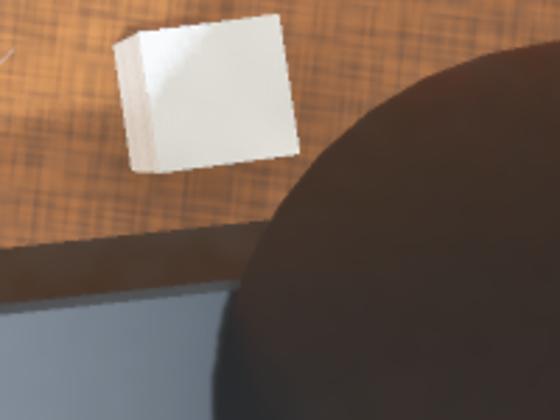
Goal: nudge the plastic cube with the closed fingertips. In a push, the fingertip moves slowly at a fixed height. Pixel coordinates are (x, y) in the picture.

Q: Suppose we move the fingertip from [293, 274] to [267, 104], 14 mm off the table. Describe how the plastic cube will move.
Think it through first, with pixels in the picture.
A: In the picture, it goes mostly up.
The center of mass is at [201, 96].
The push's line passes right of the center of mass.
Pushing up, right of the center of mass, turns it counterclockwise.
Answer: It slides, and turns counterclockwise by about 30° (seen from above).
